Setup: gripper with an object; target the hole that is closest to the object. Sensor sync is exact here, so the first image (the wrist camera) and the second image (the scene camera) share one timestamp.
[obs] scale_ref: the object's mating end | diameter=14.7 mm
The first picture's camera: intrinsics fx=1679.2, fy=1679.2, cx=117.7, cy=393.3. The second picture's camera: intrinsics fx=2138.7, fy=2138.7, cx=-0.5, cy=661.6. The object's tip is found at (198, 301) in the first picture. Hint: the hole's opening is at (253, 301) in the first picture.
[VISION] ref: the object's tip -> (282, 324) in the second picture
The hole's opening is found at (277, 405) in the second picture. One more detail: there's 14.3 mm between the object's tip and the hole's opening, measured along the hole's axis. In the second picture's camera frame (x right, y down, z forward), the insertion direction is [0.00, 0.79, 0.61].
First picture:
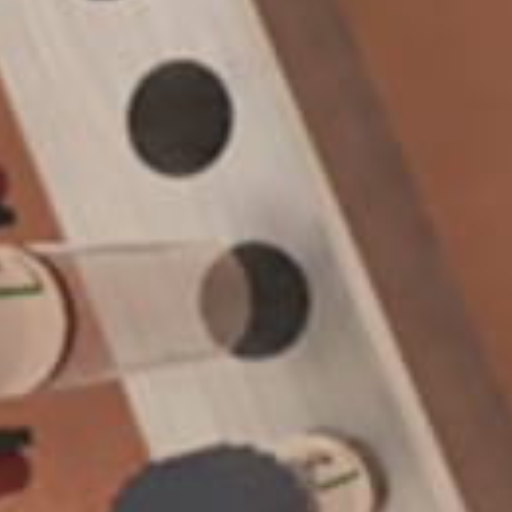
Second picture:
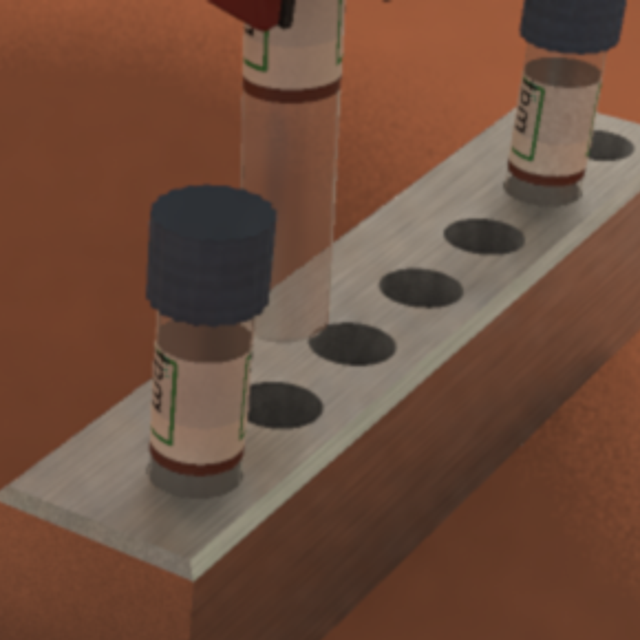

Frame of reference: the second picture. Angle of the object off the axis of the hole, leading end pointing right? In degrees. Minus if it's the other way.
3
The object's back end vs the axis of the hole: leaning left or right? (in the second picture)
Left
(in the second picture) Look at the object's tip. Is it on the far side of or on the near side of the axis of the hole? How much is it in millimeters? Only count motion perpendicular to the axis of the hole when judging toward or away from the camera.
1 mm to the far side
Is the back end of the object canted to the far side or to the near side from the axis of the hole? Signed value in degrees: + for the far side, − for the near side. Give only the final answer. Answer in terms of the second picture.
2
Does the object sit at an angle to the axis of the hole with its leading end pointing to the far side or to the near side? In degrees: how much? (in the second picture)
2 deg to the near side
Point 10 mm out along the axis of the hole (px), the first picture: (222, 304)
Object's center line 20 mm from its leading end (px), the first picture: (113, 310)
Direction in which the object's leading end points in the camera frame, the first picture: [0.51, -0.10, 0.86]
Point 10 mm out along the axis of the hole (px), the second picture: (282, 351)
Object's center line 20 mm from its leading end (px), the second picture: (287, 207)
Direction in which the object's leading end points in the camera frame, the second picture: [0.04, 0.82, 0.57]
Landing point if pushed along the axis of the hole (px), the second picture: (275, 401)
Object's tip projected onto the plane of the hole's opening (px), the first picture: (244, 297)
